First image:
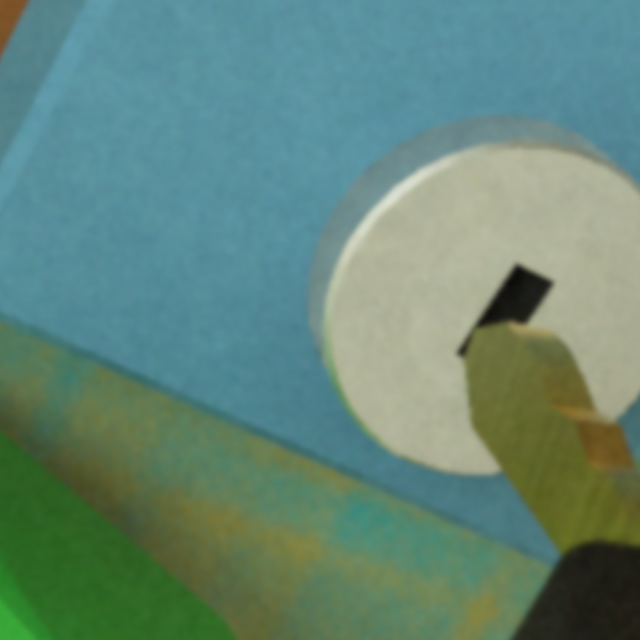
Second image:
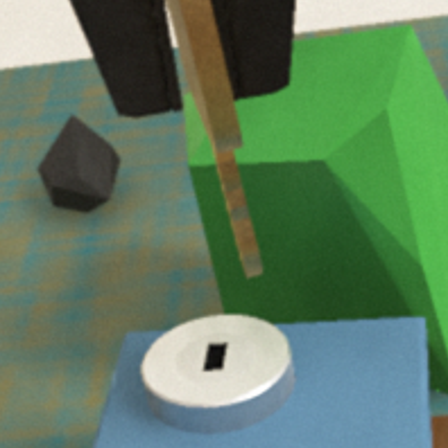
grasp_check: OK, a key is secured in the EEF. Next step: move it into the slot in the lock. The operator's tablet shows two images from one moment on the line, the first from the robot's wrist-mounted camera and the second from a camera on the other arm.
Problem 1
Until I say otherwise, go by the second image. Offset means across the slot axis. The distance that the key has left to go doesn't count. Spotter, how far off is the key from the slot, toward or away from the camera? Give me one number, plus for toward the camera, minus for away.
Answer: +3.4 mm
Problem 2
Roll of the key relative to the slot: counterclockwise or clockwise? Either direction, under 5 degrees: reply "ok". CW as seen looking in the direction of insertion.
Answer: Counterclockwise
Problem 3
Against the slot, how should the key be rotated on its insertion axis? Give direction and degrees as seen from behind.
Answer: Clockwise 17°
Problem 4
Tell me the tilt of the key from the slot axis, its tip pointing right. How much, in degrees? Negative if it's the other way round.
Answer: 4
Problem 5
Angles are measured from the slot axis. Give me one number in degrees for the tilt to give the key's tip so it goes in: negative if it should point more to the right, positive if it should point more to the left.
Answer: +4°
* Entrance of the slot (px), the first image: [504, 318]
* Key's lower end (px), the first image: [489, 347]
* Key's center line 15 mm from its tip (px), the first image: [613, 504]
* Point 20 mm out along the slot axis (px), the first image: [623, 475]
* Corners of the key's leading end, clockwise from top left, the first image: [474, 328], [516, 334], [504, 366], [463, 361]
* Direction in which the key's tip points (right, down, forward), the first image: [-0.16, -0.46, 0.87]
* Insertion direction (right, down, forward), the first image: [-0.10, -0.43, 0.90]
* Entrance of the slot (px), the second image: [215, 357]
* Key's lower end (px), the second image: [253, 272]
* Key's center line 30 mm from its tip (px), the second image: [204, 73]
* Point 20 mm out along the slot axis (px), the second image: [194, 243]
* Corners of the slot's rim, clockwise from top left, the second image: [208, 343], [228, 342], [223, 370], [202, 371]
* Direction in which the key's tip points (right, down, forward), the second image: [0.21, 0.78, 0.59]
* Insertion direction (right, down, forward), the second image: [0.13, 0.78, 0.61]
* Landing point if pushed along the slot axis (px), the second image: [267, 361]
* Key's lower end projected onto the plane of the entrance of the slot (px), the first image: [413, 238]
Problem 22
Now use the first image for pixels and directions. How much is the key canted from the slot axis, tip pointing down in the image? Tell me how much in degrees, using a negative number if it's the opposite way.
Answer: -2
